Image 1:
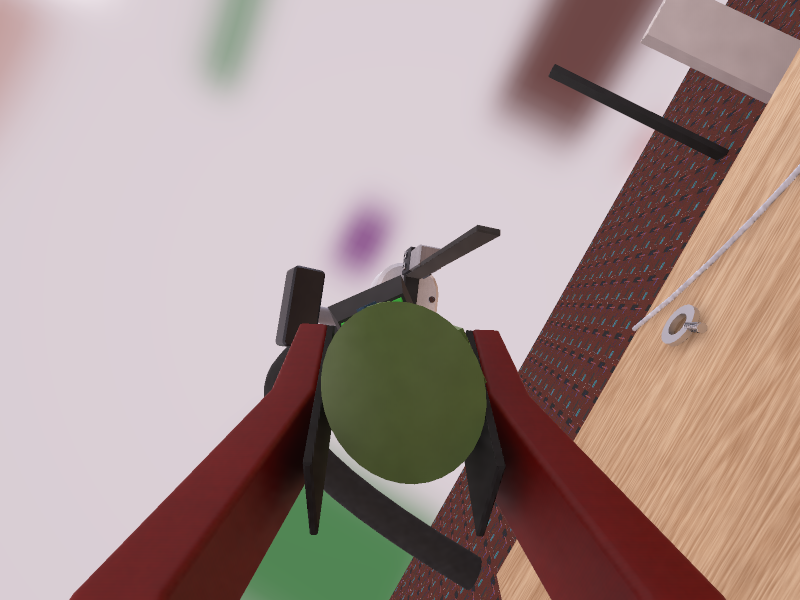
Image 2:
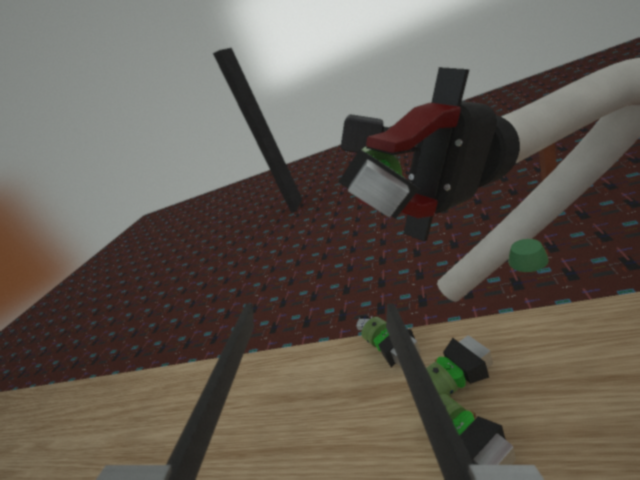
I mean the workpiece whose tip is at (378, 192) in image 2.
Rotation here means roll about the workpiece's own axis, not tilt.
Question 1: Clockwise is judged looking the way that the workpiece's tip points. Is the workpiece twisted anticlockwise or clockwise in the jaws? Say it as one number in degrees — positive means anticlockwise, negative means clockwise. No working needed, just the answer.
26
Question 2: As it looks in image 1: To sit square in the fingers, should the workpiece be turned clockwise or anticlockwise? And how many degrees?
clockwise, 26 deg
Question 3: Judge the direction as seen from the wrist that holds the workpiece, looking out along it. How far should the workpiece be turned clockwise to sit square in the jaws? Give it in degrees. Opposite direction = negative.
26
